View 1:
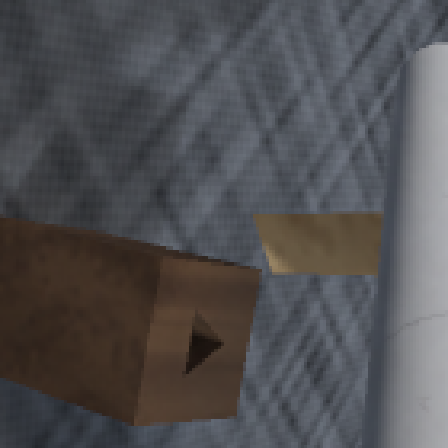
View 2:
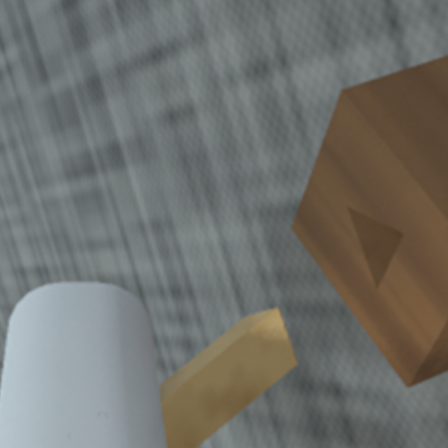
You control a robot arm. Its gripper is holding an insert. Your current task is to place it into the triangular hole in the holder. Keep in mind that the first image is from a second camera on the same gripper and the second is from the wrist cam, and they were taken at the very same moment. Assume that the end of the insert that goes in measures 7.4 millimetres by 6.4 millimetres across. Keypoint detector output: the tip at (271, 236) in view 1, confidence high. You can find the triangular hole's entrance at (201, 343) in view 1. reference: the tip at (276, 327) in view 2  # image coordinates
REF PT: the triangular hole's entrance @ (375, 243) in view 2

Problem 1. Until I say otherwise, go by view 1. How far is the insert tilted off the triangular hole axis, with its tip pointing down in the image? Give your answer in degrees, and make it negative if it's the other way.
7
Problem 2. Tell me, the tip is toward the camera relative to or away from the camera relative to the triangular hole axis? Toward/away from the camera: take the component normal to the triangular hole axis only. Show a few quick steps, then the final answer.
View 1: tip at (271, 236), triangular hole at (201, 343)
View 2: tip at (276, 327), triangular hole at (375, 243)
Let g be the gap along the axis, d the offset away from view 1's camera, and s the offset downward in view 1
s ≈ -14.3 mm
In view 1 it looks 4.7 mm out along the axis: 0.82 g + 0.57 d + 0.04 s = 4.7
In view 2 it looks 4.3 mm across the axis (down is positive): -0.91 d - 0.4 s = 4.3
Solving: g = 5.3 mm, d = 1.6 mm
Answer: away
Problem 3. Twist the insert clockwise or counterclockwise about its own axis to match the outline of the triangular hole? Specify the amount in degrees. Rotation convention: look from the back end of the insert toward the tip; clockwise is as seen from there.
clockwise, 30°
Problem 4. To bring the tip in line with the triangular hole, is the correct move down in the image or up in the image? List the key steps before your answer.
Tip at (271, 236), triangular hole at (201, 343)
Gap along the axis ≈ 5.3 mm
Pushed straight in, it lands at (235, 229)
Its miss has a component of 119.3 px up in the image
Scale that way ≈ 8.37 px/mm
Offset = 119.3 / 8.37 = 14.3 mm
Answer: down
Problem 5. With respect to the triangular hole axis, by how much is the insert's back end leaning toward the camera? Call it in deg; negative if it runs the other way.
15
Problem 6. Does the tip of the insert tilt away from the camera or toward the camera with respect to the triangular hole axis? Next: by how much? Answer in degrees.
away, 15°
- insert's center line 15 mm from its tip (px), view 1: (368, 236)
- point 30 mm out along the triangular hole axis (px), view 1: (430, 402)
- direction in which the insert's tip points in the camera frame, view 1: [-0.80, 0.08, 0.59]
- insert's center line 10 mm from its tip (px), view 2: (203, 386)
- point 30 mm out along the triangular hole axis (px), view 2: (80, 354)
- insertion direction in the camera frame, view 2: [0.89, -0.33, 0.31]
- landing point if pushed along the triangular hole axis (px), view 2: (320, 309)
